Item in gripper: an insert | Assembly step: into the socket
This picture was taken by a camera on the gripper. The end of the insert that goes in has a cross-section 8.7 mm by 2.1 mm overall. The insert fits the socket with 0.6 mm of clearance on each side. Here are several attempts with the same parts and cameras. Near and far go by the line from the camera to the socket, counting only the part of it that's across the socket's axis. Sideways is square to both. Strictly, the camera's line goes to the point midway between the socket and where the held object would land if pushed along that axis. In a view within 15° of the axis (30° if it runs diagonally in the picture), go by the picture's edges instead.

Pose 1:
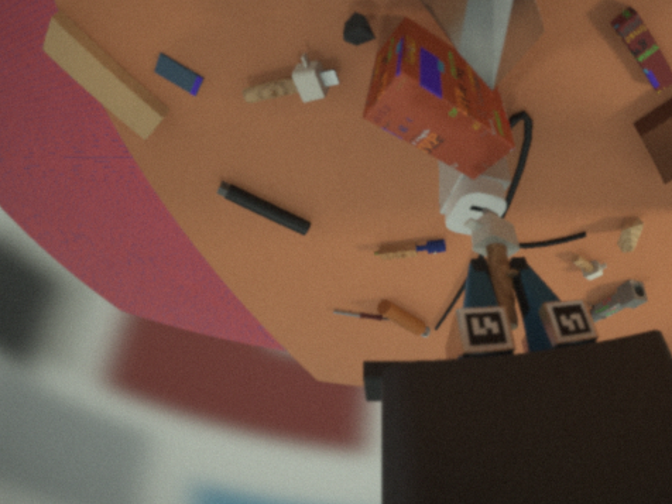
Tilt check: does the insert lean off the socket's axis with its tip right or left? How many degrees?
Left, 2 degrees
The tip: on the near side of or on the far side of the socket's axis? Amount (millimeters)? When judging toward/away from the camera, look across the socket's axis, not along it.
Near side, 8 mm
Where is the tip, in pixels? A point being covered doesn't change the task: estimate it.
(490, 211)
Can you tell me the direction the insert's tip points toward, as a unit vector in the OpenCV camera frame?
[0.06, -0.76, 0.65]

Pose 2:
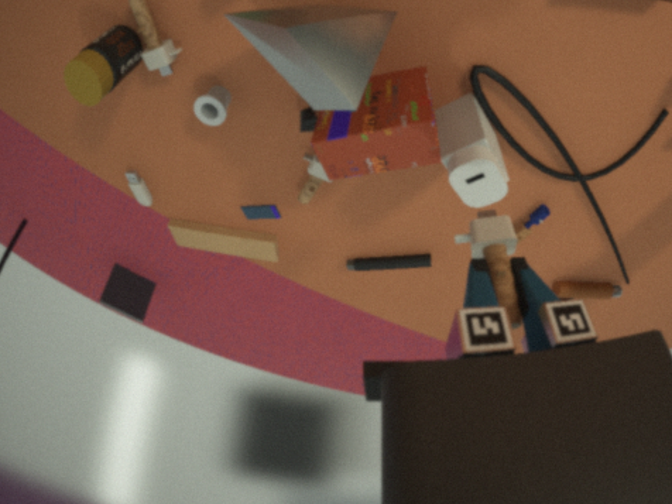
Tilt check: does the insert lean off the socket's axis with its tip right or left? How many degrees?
Left, 1 degree
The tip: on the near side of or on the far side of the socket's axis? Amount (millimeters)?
Near side, 1 mm
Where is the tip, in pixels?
(486, 211)
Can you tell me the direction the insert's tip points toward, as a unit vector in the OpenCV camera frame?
[0.01, -0.76, 0.65]

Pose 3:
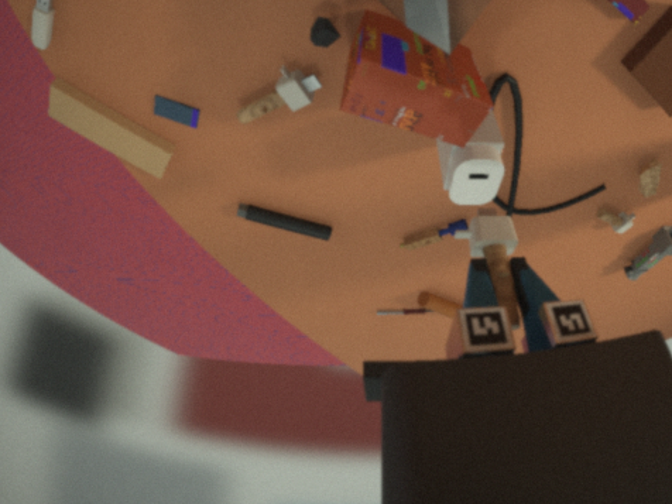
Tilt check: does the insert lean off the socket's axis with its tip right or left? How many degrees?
0 degrees
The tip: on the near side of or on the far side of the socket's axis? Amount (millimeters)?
0 mm
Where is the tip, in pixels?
(486, 209)
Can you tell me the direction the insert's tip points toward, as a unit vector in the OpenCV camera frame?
[0.00, -0.79, 0.61]

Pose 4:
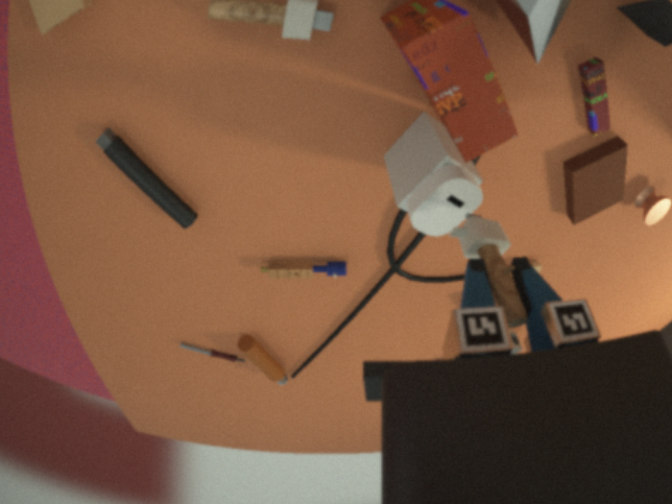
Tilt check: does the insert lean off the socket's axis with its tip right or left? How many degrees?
Right, 1 degree
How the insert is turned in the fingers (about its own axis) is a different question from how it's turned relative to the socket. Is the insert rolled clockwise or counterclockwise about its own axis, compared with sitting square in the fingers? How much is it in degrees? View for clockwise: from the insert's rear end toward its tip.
Clockwise, 23 degrees
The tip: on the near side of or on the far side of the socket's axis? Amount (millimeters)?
Far side, 8 mm
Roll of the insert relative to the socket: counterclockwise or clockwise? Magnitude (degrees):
Counterclockwise, 16 degrees
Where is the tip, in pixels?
(473, 215)
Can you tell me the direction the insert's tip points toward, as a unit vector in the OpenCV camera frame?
[-0.14, -0.69, 0.70]

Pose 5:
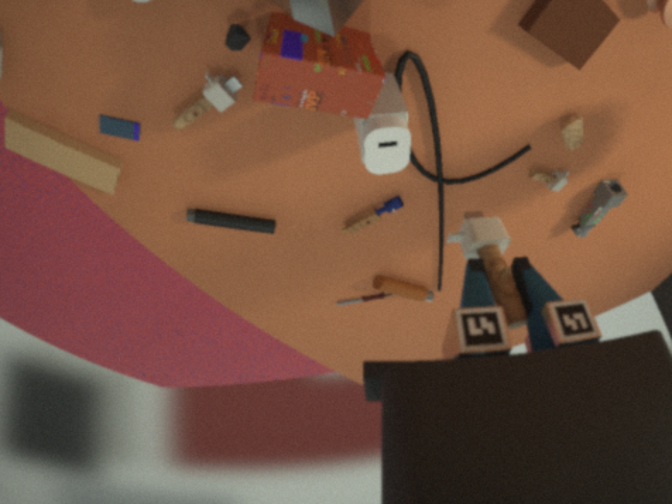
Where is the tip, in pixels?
(472, 212)
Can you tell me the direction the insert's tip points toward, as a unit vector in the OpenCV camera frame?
[-0.17, -0.74, 0.65]

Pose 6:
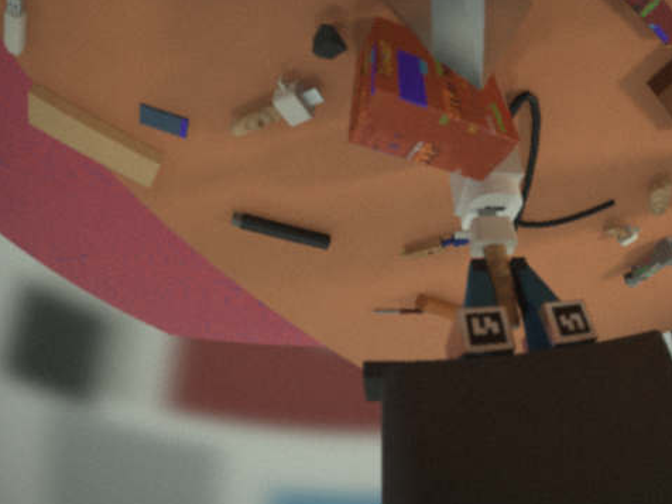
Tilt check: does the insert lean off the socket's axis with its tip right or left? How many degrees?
Left, 1 degree
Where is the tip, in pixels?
(486, 209)
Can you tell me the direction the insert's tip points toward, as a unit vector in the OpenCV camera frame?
[0.00, -0.79, 0.61]

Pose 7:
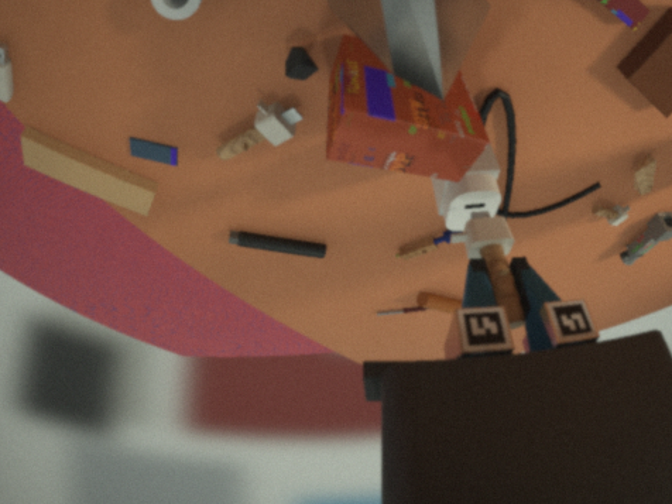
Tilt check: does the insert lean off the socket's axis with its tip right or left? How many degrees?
Left, 2 degrees
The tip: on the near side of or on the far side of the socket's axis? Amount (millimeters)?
Near side, 3 mm
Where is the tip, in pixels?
(479, 212)
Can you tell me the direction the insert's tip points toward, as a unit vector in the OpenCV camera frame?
[-0.08, -0.74, 0.67]

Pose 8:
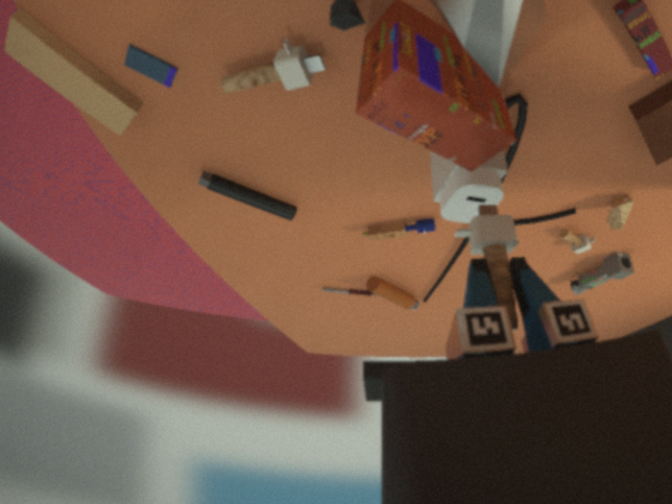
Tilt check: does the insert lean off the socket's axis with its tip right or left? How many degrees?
Left, 2 degrees
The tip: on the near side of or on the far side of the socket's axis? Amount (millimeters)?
Near side, 7 mm
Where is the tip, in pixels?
(487, 206)
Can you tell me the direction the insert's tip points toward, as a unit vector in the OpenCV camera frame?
[-0.01, -0.86, 0.52]
